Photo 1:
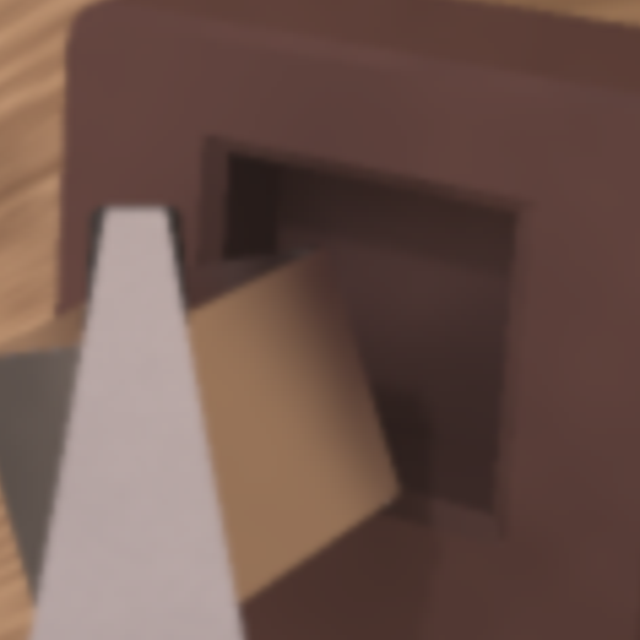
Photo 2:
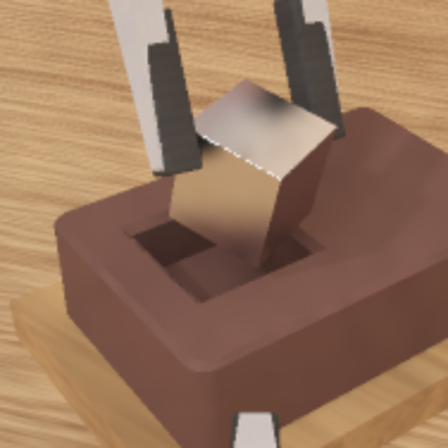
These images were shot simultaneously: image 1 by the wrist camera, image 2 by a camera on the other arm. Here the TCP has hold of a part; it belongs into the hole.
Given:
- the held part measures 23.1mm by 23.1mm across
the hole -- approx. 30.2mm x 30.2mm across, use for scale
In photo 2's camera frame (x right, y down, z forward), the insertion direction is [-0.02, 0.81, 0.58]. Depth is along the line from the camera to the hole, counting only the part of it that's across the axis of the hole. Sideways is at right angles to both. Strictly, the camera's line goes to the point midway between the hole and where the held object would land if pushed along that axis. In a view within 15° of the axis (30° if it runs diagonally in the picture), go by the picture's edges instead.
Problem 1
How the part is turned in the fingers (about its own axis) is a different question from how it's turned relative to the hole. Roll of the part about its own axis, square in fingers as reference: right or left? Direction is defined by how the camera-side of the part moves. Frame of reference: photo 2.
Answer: right
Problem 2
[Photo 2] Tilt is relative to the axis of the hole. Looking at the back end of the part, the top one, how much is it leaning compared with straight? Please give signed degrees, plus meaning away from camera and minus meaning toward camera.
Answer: -9°
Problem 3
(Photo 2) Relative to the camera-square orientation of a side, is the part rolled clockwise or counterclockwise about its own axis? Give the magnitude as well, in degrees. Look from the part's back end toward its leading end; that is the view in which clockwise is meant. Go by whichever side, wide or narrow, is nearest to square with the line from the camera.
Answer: 24° clockwise
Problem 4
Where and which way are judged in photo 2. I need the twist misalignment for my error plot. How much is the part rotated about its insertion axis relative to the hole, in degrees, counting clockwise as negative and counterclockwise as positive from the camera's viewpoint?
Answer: 23°
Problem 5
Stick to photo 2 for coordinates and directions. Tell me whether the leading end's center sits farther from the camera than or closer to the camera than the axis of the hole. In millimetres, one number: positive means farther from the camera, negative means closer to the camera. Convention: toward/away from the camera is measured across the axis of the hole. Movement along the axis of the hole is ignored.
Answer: -2.4
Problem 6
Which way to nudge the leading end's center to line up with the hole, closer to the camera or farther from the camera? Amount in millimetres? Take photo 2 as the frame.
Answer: 2.4 mm farther
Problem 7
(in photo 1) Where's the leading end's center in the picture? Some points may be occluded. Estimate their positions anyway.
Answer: [270, 377]
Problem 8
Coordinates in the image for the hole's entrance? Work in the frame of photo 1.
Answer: [349, 335]
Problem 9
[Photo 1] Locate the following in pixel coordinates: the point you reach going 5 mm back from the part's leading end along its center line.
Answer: [237, 396]
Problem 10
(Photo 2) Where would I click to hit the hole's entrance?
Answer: [221, 237]
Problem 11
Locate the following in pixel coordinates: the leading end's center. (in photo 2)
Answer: [241, 214]
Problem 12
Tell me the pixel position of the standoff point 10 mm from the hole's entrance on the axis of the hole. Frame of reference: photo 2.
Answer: [220, 201]
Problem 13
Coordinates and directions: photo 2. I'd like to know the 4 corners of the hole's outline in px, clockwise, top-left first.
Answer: [130, 229], [238, 187], [314, 247], [201, 296]
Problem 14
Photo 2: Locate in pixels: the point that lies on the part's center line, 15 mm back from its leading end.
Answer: [253, 163]
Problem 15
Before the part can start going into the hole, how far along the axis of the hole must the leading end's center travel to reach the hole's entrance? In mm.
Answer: 7.9 mm
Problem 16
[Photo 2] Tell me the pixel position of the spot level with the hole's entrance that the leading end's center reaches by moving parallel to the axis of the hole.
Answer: [241, 243]
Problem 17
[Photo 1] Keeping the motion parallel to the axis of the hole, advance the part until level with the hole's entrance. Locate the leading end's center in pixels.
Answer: [305, 349]
